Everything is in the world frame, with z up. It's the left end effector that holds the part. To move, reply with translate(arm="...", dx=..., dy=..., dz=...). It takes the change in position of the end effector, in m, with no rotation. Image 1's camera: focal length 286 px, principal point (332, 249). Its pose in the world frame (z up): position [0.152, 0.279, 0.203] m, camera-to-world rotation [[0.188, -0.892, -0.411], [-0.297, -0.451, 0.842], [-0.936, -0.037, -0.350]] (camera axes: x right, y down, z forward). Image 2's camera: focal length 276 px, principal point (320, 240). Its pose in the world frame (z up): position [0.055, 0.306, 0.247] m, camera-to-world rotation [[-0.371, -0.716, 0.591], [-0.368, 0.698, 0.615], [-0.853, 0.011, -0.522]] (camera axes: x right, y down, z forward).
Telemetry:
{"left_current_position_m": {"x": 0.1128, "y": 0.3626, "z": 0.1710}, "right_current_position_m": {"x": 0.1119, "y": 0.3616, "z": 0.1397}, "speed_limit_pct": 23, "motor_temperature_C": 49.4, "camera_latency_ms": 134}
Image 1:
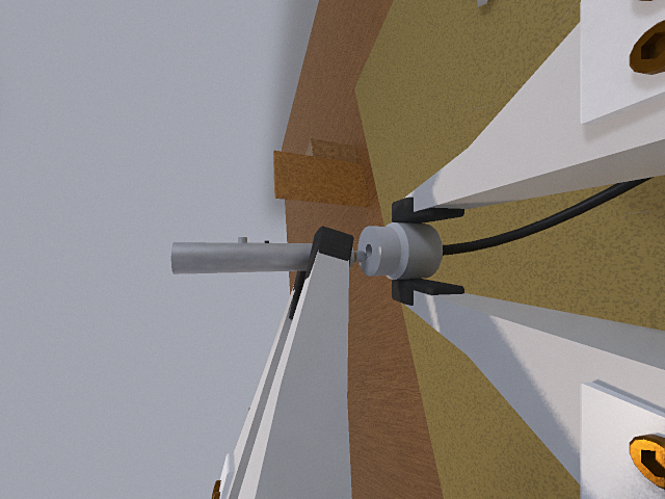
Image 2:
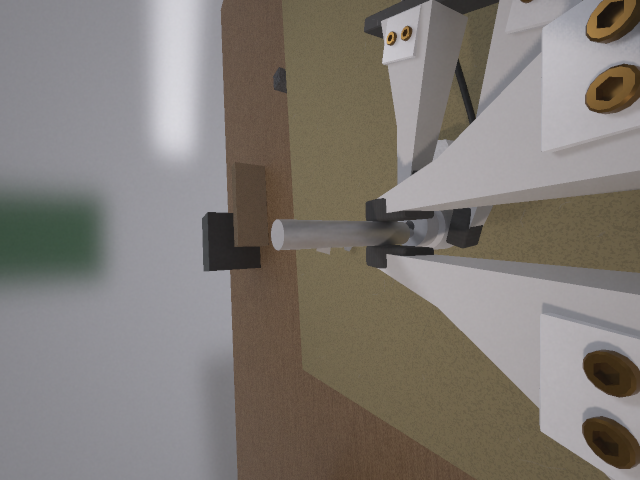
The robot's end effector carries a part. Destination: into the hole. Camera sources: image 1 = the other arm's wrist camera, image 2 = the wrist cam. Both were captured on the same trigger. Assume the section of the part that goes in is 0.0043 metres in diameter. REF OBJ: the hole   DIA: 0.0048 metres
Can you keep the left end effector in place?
translate(arm="left", dx=0.0000, dy=0.0000, dz=0.0000)

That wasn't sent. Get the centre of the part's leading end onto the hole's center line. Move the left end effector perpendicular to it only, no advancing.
translate(arm="left", dx=0.0027, dy=-0.0011, dz=0.0001)
